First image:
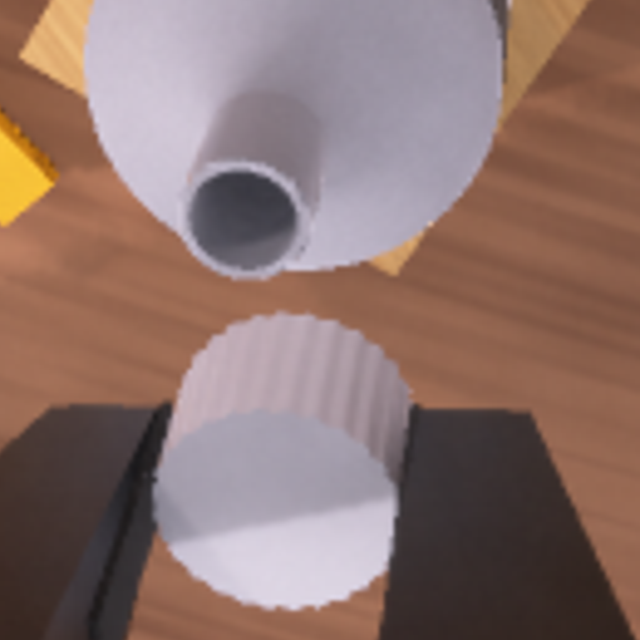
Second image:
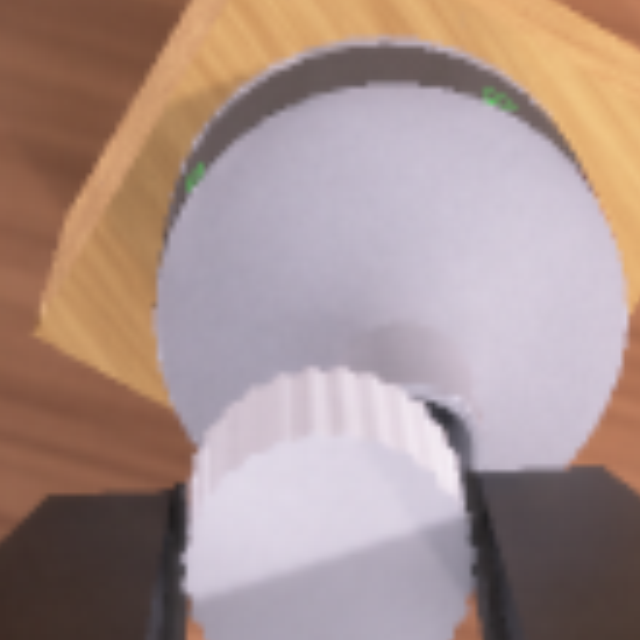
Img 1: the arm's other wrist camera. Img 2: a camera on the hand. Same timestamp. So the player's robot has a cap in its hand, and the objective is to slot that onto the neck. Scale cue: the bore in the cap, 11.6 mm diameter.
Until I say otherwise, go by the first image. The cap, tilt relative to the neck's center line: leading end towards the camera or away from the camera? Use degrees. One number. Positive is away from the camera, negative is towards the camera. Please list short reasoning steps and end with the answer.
If it were straight, the cap would be seen about 33° from end-on
It's seen about 35° from end-on
Its back end leans 35 - 33 = 2° away from the camera, so its leading end points towards the camera
Answer: -2
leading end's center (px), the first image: [297, 412]
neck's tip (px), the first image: [243, 220]
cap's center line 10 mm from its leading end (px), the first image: [280, 495]
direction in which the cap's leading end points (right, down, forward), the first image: [0.01, -0.41, 0.91]
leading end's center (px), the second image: [325, 496]
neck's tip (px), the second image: [412, 457]
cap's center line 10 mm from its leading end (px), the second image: [328, 557]
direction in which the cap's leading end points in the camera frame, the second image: [0.03, -0.28, 0.96]
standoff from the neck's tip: 19.5 mm
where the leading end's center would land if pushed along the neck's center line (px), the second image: [318, 387]
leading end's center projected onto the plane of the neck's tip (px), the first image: [326, 283]
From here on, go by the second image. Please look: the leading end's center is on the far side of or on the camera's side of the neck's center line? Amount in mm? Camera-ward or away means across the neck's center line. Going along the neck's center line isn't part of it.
6.1 mm to the camera's side
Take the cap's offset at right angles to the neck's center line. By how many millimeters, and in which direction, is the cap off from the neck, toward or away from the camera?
6.1 mm toward the camera
